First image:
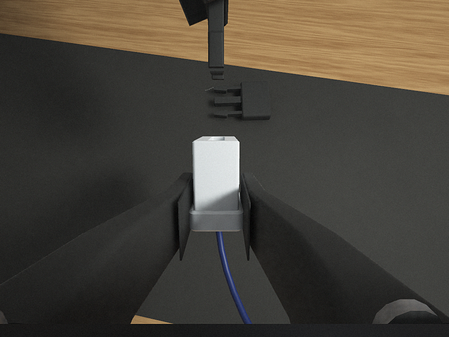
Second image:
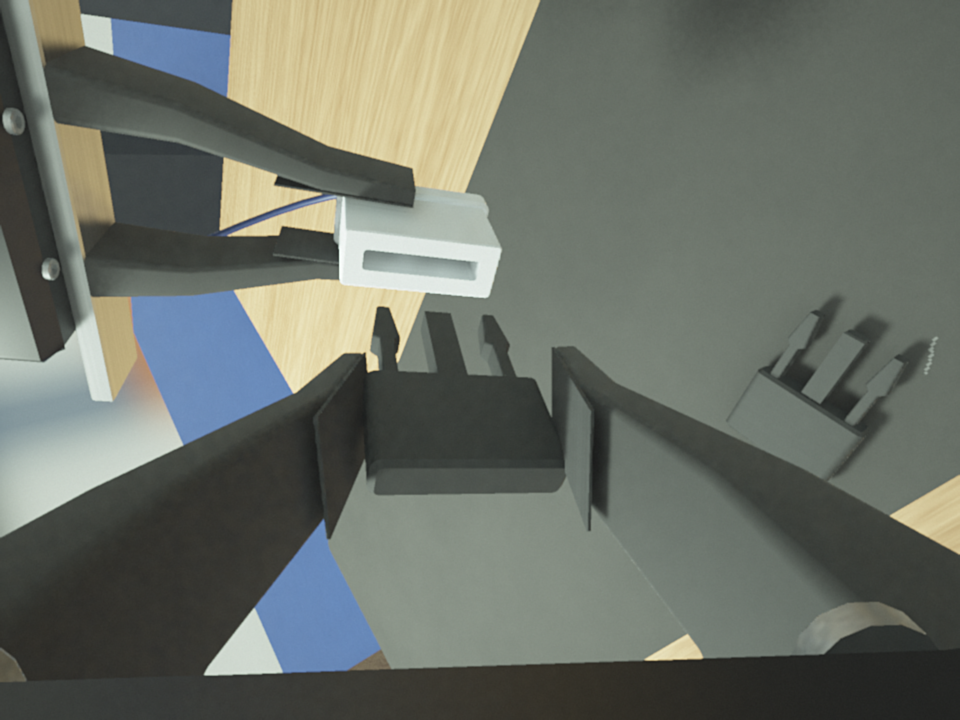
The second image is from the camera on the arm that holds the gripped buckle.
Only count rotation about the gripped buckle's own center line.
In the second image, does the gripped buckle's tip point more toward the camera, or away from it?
Away
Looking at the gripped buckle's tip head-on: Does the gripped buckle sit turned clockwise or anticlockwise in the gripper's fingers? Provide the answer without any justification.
Anticlockwise
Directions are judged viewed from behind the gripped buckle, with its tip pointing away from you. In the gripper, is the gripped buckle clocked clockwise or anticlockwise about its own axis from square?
Clockwise
